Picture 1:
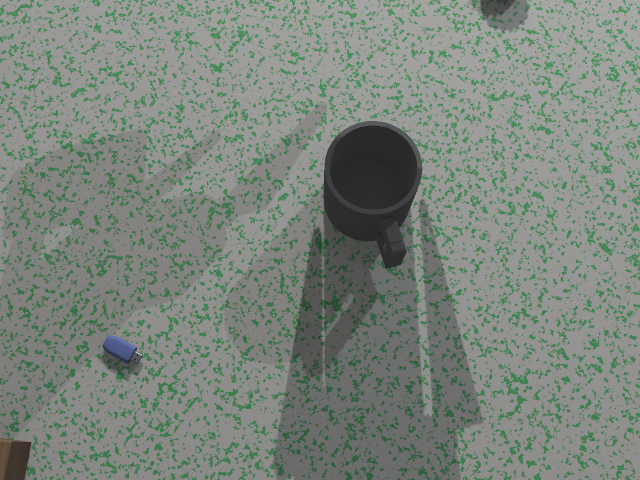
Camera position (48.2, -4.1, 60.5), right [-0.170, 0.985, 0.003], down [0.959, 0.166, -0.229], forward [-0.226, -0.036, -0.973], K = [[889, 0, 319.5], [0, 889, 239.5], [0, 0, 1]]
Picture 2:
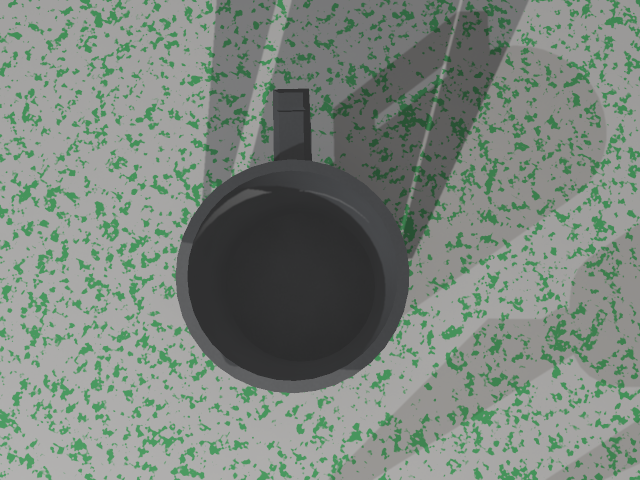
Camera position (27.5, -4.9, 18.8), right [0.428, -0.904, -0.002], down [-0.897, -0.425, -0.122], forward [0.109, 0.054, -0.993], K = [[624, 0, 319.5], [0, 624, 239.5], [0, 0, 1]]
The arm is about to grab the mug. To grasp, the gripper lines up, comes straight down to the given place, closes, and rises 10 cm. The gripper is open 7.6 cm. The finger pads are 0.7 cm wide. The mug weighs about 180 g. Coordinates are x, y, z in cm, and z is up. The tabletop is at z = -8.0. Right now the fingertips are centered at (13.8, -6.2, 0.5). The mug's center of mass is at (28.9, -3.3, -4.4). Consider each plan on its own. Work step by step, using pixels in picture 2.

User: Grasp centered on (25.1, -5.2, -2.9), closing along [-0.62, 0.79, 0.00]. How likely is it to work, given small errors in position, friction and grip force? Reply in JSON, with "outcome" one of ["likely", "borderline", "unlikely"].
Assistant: Open fingertips: (189, 409) and (407, 359)
Their height above the table: 5.1 cm
Way in: clear.
The fingers overlap it by 3.1 cm from their tips.
They meet a corner or a slope.
That's too steep for friction to hold.
Answer: {"outcome": "unlikely"}

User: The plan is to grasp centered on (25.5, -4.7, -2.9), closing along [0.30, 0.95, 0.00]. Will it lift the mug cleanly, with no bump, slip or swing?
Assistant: Open fingertips: (210, 293) and (371, 447)
Their height above the table: 5.1 cm
Way in: a finger hits the mug at (177, 282).
Answer: No.
